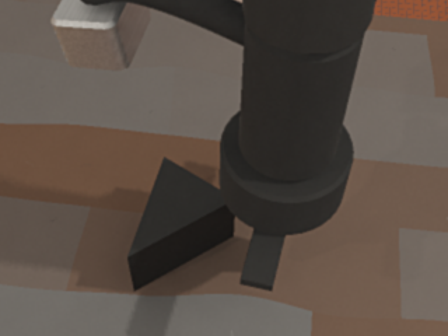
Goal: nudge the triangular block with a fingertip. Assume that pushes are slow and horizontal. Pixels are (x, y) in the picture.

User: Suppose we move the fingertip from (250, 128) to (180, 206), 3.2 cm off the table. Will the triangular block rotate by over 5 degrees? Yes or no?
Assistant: No
